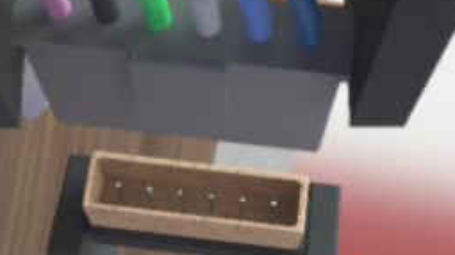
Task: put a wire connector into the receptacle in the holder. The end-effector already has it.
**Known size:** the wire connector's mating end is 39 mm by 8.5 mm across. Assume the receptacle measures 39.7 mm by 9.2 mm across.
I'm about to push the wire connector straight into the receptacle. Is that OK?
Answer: Yes. It's lined up and straight, so guide it straight in.
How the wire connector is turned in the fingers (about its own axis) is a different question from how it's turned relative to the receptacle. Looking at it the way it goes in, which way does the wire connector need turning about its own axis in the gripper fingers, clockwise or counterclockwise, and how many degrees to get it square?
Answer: 7.2° counterclockwise
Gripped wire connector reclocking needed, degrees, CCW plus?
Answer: +7.2°
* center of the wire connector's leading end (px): (190, 111)
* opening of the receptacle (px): (195, 191)
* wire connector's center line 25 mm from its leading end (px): (184, 35)
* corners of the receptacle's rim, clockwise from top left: (96, 157), (301, 181), (297, 227), (88, 202)
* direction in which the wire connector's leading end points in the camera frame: [0.00, 0.29, 0.96]
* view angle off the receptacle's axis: 16.8 degrees
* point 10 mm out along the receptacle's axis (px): (194, 175)
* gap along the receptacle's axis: 41.5 mm
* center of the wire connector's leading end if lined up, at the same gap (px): (188, 111)
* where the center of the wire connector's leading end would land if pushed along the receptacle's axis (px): (196, 191)
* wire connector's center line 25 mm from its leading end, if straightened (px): (184, 35)
